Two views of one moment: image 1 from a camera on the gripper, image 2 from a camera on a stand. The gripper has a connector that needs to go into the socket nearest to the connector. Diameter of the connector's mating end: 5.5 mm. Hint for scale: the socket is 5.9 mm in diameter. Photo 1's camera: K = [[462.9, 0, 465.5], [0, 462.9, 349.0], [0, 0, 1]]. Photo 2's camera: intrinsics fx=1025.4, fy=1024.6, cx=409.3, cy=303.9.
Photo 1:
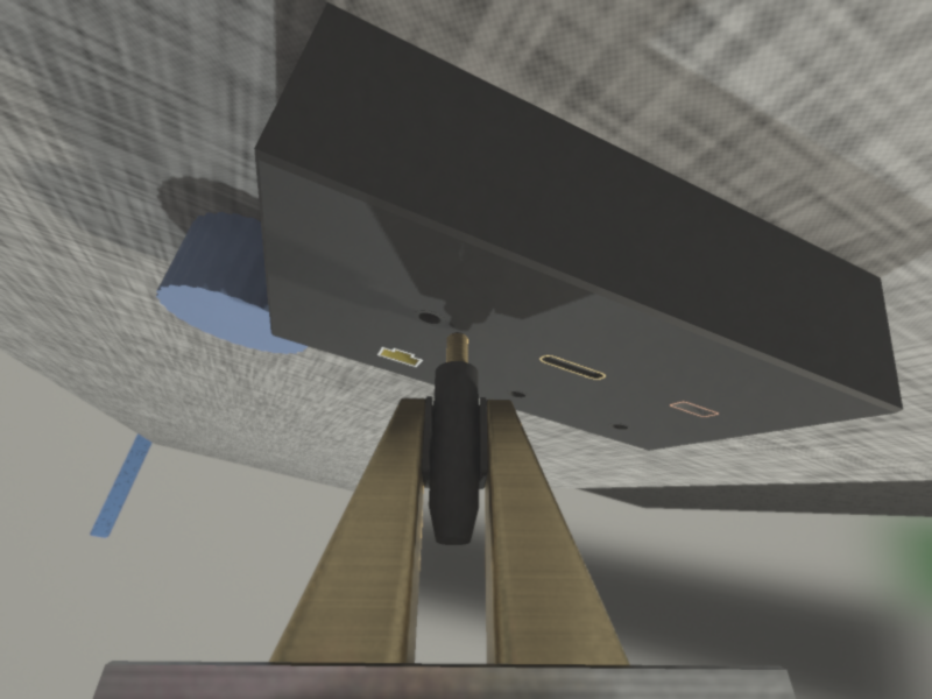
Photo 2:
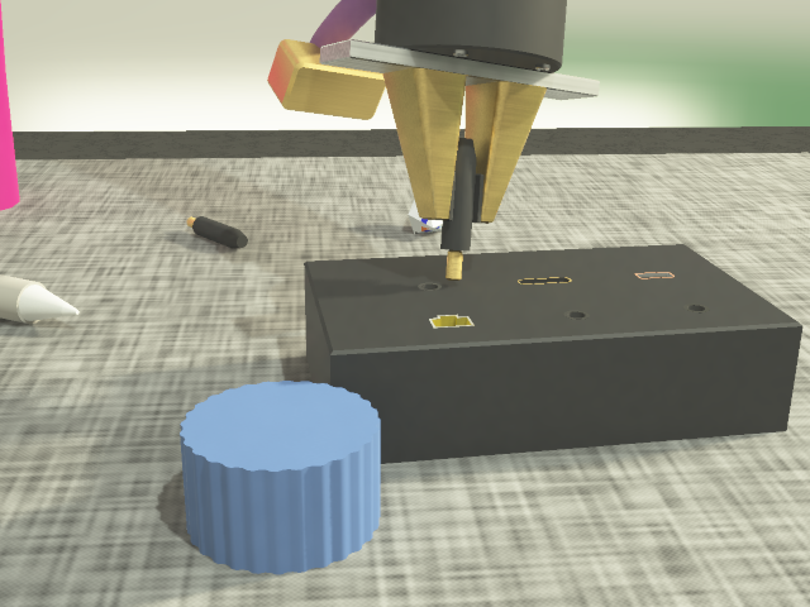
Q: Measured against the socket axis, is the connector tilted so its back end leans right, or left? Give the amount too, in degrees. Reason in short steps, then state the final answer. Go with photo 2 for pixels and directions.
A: Tip at [453, 280]
50 mm back along its center line: [462, 139]
If it were straight, that would be at [457, 141]
The difference has a component of 6.5 px right
At about 2.89 px/mm, that's 6.5 / 2.89 = 2.2 mm
Its back end leans asin(2.2 / 50) = 3° that way, so its tip points left
Final answer: 3° right
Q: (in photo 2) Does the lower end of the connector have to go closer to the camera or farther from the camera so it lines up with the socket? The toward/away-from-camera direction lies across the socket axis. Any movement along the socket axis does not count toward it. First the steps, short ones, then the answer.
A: Photo 2: tip at [453, 280], socket at [429, 286]
Photo 1: tip at [457, 336], socket at [429, 318]
Let g be the gap along the axis, d the offset away from photo 2's camera, and s the offset to the right in photo 2
s ≈ 8.3 mm
In photo 2 it looks 2.4 mm out along the axis: 0.94 g + 0.33 d = 2.4
In photo 1 it looks 2.8 mm out along the axis: 0.91 g - 0.39 d + 0.16 s = 2.8
Solving: g = 2.1 mm, d = 1.2 mm
Final answer: closer
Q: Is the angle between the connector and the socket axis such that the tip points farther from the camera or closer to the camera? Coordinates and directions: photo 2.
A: closer
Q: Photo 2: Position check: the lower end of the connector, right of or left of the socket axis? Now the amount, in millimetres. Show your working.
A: Tip at [453, 280], socket at [429, 286]
Gap along the axis ≈ 2.1 mm
Pushed straight in, it lands at [453, 286]
Its miss has a component of 23.2 px right
Scale that way ≈ 2.8 px/mm
Offset = 23.2 / 2.8 = 8.3 mm
Final answer: 8.3 mm right
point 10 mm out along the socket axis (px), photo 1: [420, 353]
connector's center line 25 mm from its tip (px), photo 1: [455, 424]
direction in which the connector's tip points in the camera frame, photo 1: [0.01, -0.82, 0.57]
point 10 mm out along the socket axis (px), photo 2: [430, 260]
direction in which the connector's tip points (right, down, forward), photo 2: [-0.07, 0.99, 0.08]
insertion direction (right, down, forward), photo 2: [-0.01, 0.94, 0.35]
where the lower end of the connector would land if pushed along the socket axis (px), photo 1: [459, 329]
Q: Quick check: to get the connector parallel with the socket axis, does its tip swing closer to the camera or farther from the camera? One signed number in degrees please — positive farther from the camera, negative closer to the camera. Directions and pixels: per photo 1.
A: -13
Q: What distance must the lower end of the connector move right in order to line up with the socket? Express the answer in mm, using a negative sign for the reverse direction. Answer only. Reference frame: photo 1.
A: -8.0
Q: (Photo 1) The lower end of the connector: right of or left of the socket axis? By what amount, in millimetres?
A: 8.0 mm right
